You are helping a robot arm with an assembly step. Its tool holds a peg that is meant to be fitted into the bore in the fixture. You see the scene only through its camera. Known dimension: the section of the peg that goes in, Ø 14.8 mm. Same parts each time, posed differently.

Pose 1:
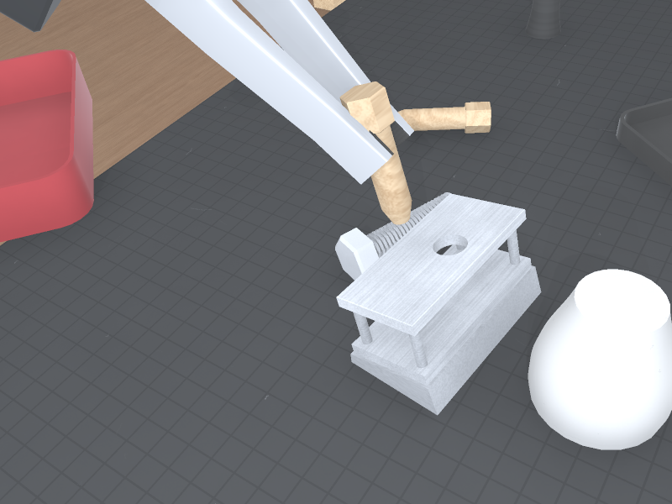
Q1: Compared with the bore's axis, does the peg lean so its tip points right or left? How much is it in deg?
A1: Right, 3°
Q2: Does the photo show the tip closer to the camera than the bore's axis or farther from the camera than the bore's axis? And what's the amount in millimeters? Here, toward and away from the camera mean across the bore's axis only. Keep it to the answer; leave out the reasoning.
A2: Farther, 13 mm
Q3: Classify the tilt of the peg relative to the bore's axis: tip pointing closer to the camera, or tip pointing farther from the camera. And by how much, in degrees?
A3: Closer, 1°

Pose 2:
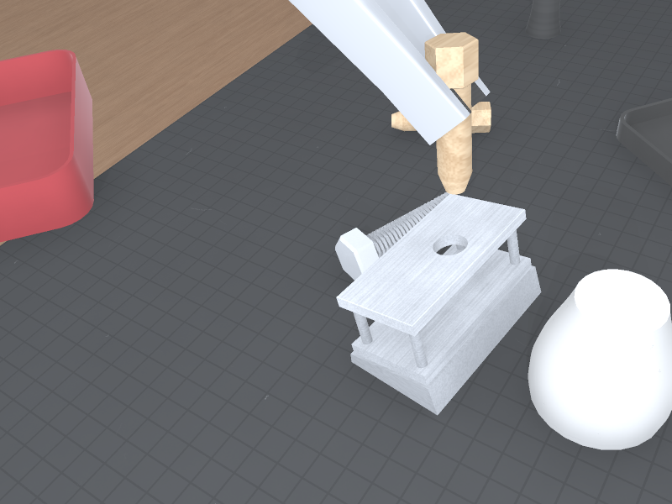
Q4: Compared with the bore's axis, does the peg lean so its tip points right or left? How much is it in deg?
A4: Left, 7°
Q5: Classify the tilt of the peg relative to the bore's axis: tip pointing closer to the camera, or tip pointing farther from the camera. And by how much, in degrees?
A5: Closer, 1°

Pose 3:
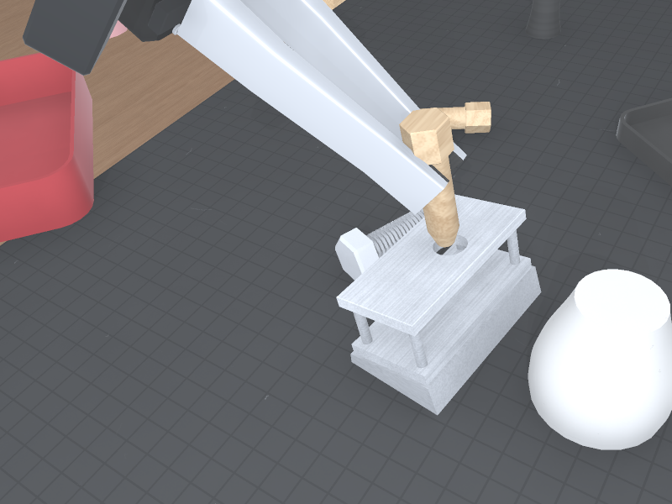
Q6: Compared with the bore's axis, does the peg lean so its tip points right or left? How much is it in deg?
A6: Left, 1°
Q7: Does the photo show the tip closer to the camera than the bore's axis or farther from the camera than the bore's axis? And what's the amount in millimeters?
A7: Farther, 3 mm
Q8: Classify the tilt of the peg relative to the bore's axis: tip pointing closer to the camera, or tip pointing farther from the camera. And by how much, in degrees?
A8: Farther, 6°

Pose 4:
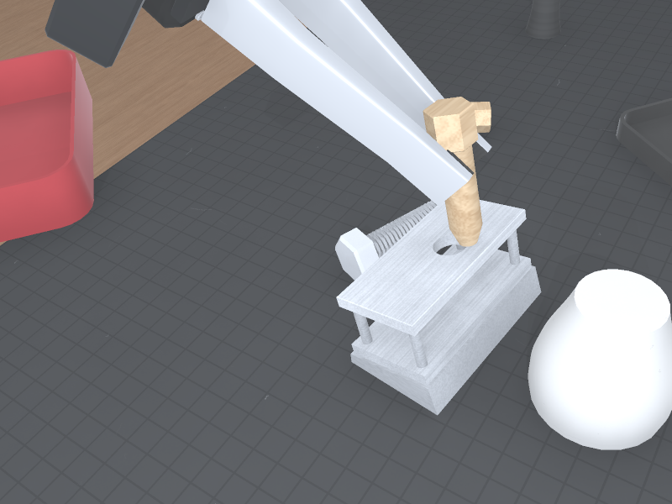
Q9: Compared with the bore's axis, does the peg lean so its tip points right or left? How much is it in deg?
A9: Left, 1°
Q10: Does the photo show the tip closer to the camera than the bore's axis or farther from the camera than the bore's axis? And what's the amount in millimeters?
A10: Closer, 4 mm
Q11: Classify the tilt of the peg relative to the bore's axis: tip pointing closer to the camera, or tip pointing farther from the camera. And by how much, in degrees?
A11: Closer, 1°

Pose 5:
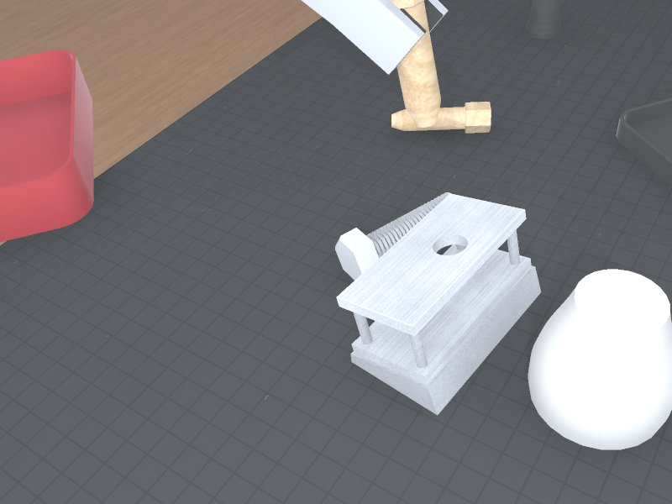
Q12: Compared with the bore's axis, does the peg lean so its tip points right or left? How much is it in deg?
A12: 0°
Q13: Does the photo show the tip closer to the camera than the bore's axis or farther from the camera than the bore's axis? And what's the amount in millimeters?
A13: 0 mm
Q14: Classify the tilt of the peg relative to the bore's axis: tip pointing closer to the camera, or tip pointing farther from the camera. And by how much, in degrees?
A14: 0°

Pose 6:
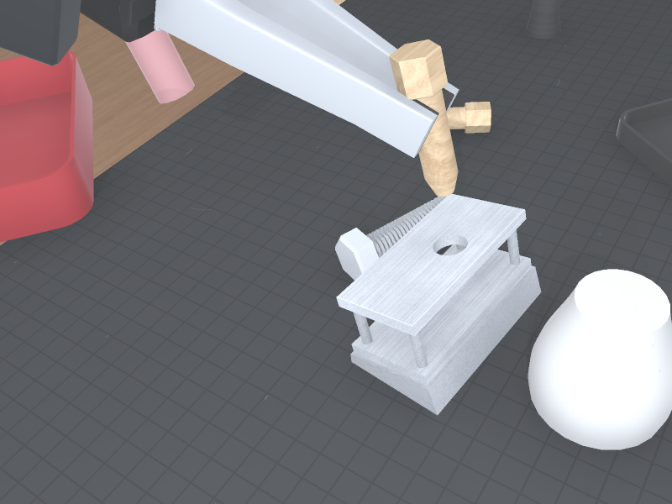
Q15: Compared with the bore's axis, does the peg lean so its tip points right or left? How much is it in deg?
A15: Right, 1°
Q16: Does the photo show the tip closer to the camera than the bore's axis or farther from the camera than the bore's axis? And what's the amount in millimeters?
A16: Farther, 2 mm
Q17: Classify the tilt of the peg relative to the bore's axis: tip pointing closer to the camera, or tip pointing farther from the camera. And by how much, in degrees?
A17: Farther, 2°

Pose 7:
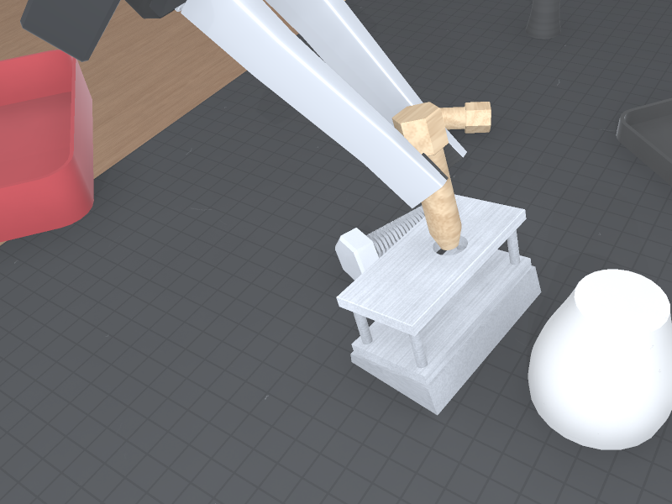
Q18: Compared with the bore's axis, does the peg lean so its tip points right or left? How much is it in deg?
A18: Right, 3°
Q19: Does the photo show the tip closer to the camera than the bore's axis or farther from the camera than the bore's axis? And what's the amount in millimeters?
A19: Closer, 4 mm
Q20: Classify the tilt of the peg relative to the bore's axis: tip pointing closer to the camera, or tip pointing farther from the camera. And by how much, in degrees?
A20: Closer, 3°

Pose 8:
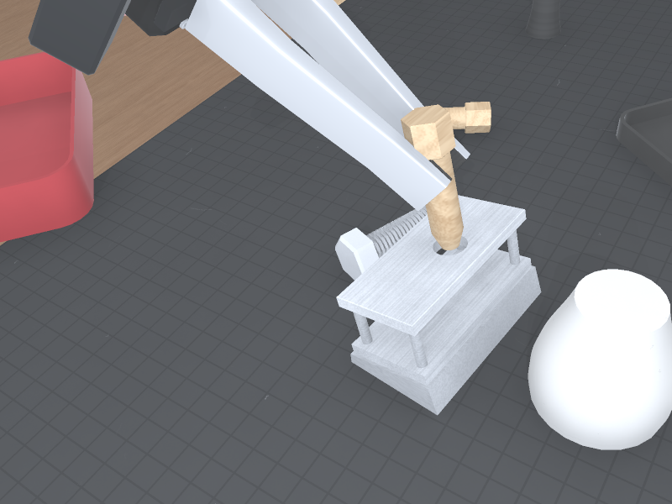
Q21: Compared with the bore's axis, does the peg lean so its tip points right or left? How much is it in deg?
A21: 0°
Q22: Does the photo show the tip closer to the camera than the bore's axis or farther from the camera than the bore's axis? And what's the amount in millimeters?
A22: Closer, 1 mm
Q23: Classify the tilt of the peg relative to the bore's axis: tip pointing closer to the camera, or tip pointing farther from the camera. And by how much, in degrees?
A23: 0°
